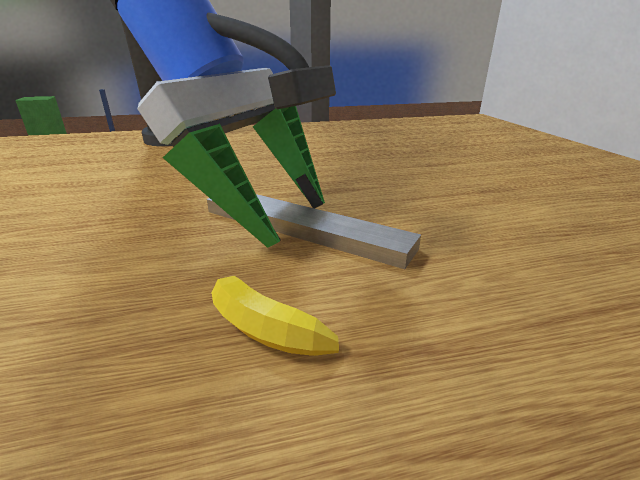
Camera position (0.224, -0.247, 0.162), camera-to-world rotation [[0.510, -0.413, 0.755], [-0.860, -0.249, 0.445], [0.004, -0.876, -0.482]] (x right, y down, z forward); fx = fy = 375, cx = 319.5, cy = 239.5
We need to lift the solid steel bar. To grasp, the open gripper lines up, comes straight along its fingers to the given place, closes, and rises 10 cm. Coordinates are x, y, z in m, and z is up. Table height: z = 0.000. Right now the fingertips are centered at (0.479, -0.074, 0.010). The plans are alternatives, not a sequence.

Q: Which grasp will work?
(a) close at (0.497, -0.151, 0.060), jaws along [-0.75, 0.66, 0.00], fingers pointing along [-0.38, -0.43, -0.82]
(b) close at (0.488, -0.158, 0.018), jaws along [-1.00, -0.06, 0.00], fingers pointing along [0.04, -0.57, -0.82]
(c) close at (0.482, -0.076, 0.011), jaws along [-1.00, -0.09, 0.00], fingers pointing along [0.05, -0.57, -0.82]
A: (c)

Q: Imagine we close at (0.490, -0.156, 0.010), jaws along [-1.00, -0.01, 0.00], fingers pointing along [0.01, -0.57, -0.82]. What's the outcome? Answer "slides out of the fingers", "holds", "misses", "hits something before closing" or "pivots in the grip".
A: pivots in the grip

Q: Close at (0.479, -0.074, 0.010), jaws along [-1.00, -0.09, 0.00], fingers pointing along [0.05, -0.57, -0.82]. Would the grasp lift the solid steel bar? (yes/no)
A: yes
